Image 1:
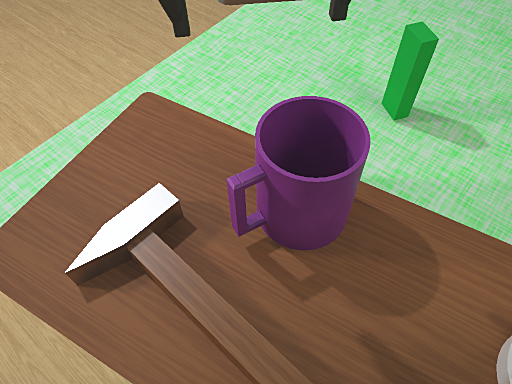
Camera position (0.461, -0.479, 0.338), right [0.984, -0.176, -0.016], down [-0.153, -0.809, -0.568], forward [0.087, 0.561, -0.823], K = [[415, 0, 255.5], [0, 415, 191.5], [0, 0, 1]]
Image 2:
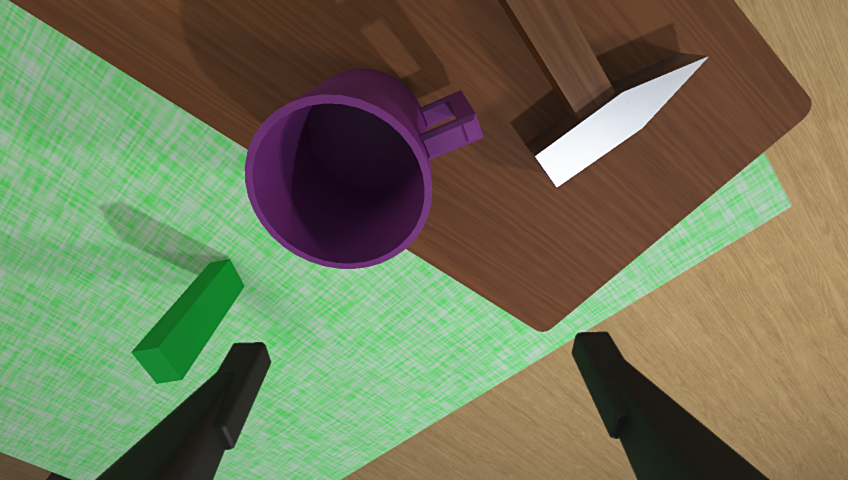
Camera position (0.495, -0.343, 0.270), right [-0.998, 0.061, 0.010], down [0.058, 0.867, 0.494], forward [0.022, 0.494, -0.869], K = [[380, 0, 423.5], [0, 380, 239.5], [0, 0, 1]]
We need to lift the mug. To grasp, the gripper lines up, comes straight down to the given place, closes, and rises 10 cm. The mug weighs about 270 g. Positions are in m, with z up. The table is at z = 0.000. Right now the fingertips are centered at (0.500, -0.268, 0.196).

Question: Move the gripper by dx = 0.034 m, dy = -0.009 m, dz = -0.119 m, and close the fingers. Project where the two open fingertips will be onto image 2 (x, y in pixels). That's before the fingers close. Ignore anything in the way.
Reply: (278, 174) and (431, 169)

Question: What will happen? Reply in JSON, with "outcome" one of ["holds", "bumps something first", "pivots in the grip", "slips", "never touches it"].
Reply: {"outcome": "bumps something first"}

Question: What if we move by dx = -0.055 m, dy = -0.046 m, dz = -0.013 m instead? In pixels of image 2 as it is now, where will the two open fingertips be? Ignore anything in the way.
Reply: (467, 157) and (817, 145)

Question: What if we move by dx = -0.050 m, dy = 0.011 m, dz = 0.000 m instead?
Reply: (457, 371) and (749, 363)

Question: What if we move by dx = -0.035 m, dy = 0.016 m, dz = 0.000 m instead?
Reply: (405, 385) and (690, 377)

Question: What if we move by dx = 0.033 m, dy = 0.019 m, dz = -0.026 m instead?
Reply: (217, 339) and (445, 332)
